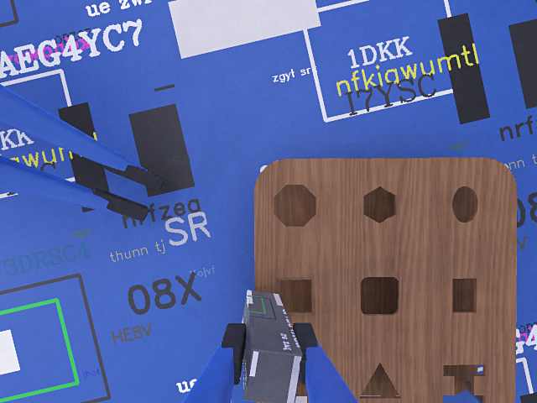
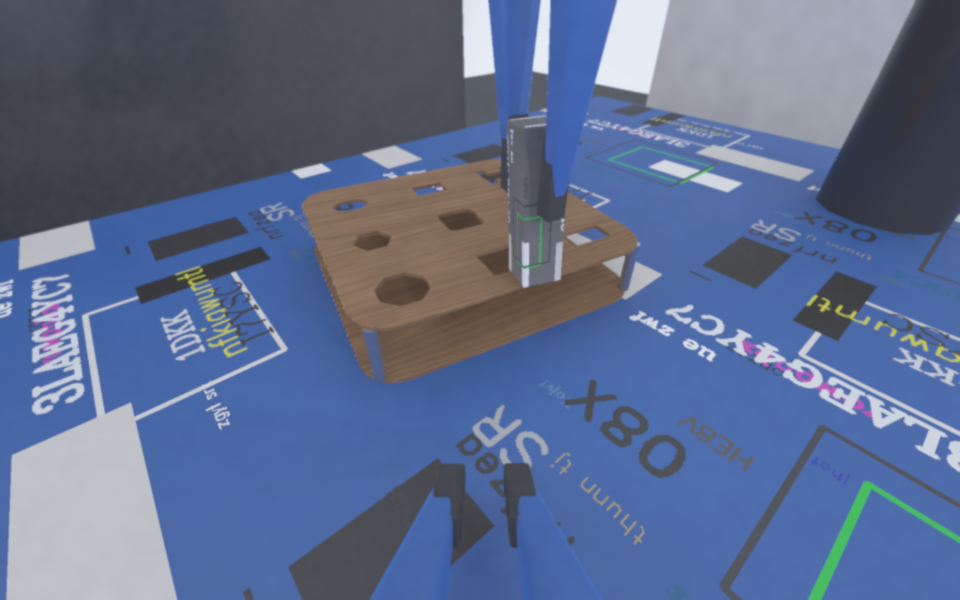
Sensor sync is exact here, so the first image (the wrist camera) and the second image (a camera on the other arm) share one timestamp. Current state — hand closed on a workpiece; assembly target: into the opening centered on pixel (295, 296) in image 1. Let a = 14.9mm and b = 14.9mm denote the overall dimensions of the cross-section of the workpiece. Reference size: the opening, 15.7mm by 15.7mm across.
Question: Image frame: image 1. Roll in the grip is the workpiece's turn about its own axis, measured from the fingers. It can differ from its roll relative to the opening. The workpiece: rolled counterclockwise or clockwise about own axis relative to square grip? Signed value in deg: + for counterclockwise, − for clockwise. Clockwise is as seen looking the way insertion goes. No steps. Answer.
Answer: -9.7
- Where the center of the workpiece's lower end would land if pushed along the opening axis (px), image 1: (260, 306)
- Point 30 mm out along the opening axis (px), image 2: (504, 190)
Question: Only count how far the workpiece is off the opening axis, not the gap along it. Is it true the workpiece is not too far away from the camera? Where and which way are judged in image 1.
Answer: No
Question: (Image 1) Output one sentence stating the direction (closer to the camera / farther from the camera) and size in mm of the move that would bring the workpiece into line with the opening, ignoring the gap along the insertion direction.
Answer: Move it 3.2 mm closer to the camera.
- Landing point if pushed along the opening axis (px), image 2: (534, 277)
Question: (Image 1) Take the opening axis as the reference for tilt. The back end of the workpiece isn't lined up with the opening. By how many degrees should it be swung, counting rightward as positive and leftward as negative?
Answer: -5.5°
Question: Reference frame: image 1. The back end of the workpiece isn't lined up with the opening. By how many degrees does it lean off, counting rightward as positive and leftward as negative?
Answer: +5.5°
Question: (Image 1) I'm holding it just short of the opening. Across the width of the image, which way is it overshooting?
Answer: To the left.
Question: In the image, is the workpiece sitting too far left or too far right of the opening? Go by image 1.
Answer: Left
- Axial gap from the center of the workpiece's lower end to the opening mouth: 0.9 mm
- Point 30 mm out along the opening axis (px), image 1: (302, 323)
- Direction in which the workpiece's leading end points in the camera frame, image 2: [0.05, 0.84, 0.54]
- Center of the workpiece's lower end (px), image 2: (534, 275)
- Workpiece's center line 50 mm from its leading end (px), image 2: (537, 140)
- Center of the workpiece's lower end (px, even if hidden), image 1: (260, 307)
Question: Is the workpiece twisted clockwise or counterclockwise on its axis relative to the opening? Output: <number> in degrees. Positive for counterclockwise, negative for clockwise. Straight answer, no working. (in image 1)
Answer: -9.7
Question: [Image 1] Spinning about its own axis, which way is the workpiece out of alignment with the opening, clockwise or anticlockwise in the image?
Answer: It's out clockwise.
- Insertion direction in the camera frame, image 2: [0.00, 0.79, 0.61]
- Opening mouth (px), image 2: (502, 259)
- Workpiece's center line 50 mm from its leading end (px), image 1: (271, 366)
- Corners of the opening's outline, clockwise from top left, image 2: (476, 255), (509, 246), (528, 263), (495, 274)
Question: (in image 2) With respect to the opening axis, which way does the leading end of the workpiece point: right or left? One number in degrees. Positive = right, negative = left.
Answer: 3.2
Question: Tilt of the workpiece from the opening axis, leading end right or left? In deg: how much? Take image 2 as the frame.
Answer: Right, 3.2°
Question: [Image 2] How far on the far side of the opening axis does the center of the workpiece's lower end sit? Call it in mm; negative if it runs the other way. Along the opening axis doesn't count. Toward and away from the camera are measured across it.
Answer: -11.3
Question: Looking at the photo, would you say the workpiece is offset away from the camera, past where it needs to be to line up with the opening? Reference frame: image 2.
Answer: No
